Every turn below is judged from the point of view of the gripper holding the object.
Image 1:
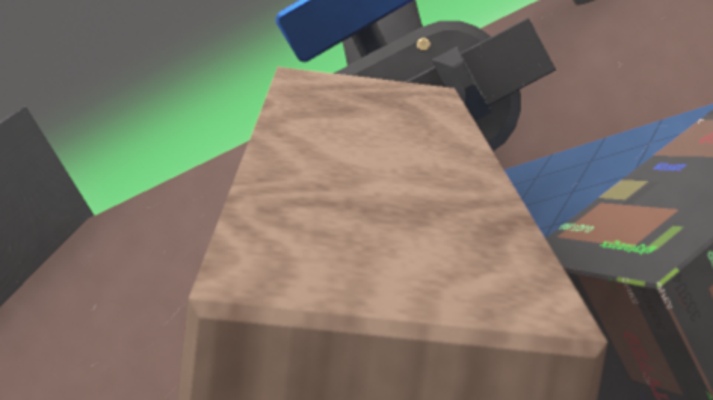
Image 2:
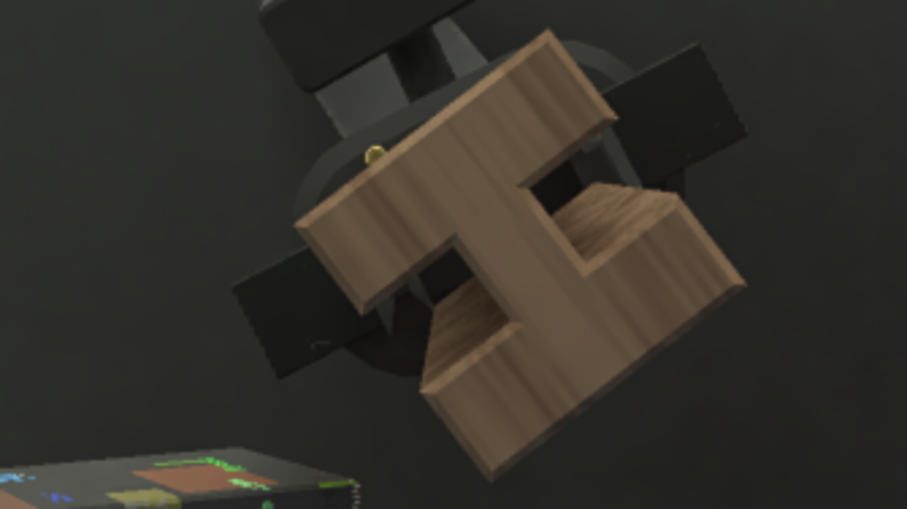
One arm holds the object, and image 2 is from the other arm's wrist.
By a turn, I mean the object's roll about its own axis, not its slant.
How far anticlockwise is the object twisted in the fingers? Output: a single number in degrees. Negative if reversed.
-10
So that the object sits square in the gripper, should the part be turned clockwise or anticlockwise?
anticlockwise
